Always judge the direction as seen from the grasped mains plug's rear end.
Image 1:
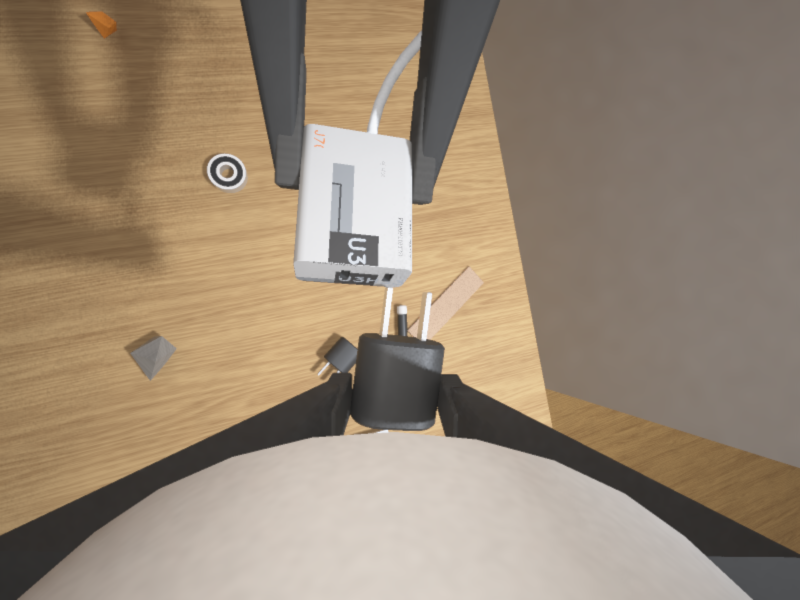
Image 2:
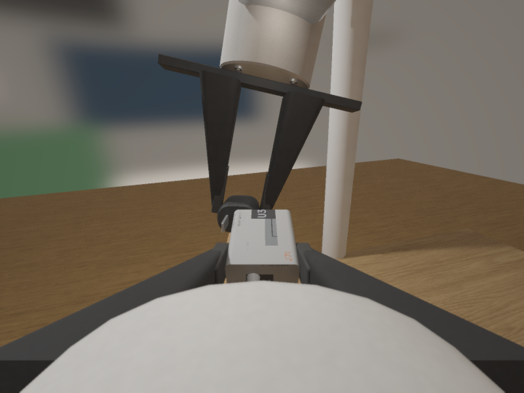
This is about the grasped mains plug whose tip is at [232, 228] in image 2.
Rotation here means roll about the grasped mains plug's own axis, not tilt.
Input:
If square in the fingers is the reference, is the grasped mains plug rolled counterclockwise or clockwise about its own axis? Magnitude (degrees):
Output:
Clockwise, 10.6°
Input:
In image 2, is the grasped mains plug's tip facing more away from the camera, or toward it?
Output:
Toward
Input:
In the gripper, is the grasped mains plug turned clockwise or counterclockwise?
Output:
Clockwise
